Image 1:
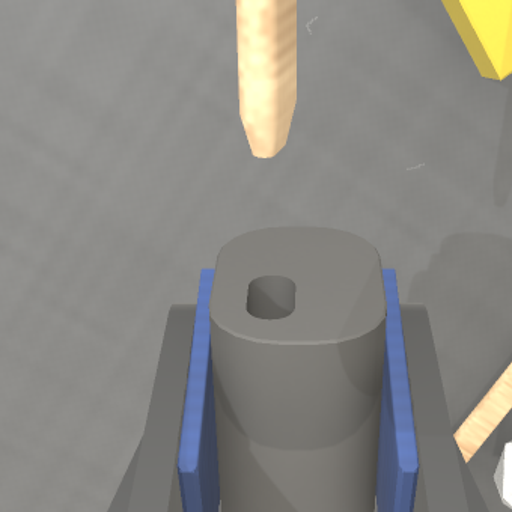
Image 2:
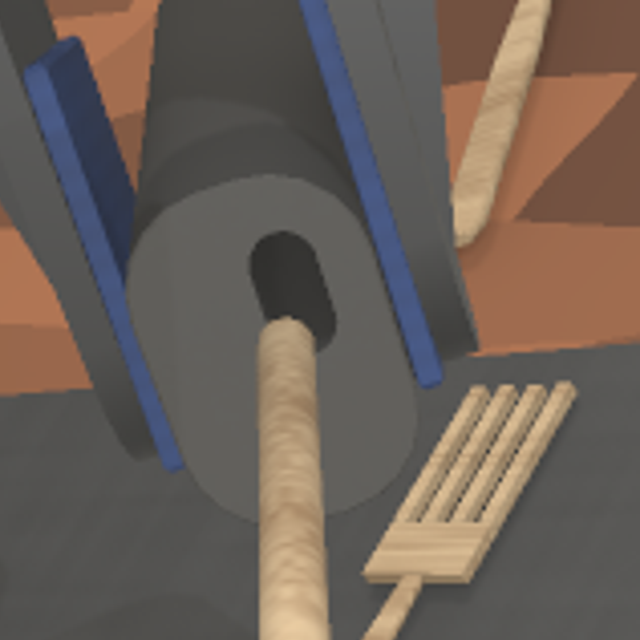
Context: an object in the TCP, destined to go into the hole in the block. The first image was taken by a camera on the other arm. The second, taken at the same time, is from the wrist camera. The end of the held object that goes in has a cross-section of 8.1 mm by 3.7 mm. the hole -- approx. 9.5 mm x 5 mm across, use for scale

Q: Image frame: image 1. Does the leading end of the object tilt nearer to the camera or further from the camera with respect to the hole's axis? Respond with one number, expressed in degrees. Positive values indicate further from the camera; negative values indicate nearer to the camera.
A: 0
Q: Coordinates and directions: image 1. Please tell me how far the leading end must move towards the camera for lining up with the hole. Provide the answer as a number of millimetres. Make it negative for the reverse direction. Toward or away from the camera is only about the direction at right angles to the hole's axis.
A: -1.9
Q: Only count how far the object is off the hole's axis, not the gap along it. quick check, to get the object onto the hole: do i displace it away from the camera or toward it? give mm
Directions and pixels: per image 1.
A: away from the camera, 1.9 mm
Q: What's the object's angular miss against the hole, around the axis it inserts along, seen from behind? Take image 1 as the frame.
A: 18 degrees clockwise
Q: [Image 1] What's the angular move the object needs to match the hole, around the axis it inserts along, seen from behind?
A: 18 degrees counterclockwise
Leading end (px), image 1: (269, 148)
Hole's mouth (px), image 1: (271, 296)
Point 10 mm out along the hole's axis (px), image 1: (269, 207)
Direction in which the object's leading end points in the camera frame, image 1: [0.00, 0.83, 0.56]
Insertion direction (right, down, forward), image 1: [0.00, 0.83, 0.56]
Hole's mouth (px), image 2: (293, 294)
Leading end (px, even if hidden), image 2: (286, 356)
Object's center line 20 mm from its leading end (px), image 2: (289, 478)
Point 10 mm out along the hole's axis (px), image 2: (295, 345)
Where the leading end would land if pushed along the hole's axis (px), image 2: (283, 271)
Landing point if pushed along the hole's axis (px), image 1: (271, 305)
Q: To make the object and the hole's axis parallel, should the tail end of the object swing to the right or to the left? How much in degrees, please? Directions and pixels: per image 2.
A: 0 degrees
